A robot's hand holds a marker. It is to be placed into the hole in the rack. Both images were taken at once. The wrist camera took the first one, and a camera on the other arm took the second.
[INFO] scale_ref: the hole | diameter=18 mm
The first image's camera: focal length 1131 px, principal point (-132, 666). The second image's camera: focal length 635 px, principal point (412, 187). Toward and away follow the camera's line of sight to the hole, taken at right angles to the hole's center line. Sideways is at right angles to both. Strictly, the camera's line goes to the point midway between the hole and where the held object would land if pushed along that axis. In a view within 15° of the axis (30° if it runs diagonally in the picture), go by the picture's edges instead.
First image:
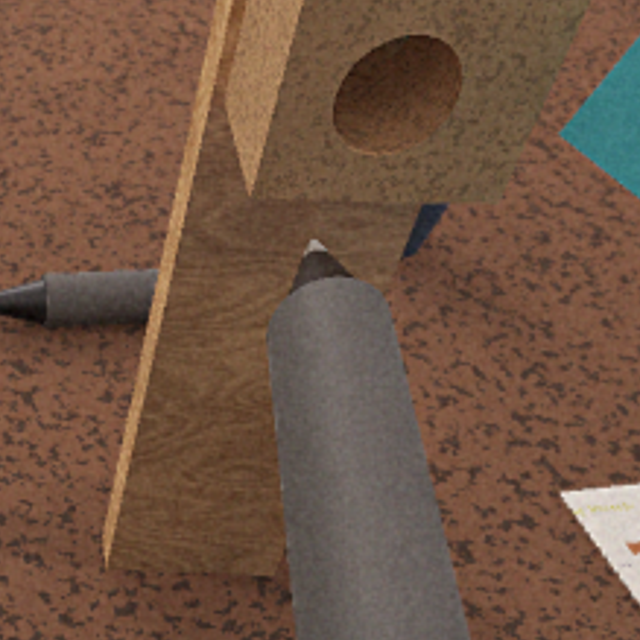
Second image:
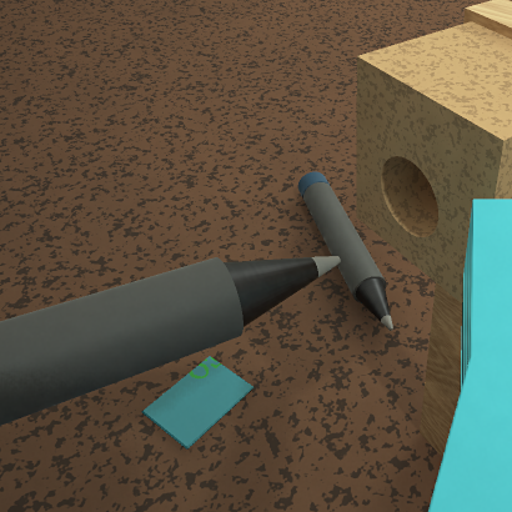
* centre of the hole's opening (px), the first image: (396, 97)
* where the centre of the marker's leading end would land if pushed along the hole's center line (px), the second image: (378, 238)
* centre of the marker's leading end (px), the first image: (313, 244)
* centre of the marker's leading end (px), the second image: (338, 259)
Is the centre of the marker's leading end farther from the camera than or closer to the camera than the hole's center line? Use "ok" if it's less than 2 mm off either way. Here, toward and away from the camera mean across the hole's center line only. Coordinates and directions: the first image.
farther
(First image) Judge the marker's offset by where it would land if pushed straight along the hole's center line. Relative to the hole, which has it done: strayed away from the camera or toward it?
away
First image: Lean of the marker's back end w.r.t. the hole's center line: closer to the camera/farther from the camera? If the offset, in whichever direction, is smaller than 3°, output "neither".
closer
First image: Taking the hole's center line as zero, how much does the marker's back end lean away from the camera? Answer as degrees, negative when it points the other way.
-8
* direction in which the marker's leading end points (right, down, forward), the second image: [0.81, -0.23, 0.53]
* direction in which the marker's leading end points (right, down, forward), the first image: [0.18, -0.73, 0.66]
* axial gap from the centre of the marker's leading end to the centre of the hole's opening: 11.3 mm
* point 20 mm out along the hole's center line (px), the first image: (428, 167)
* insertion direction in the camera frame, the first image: [0.07, -0.79, 0.61]
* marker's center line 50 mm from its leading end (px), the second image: (93, 341)
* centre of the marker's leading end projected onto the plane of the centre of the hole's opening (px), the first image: (301, 205)
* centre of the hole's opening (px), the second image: (408, 197)
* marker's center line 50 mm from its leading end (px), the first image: (345, 433)
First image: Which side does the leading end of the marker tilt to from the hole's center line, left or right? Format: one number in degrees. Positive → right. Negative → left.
3
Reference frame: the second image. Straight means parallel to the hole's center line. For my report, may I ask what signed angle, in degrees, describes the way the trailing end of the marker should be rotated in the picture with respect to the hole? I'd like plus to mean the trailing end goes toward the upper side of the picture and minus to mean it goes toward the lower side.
-8°
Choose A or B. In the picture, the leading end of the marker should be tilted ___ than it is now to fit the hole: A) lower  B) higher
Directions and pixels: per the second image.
B
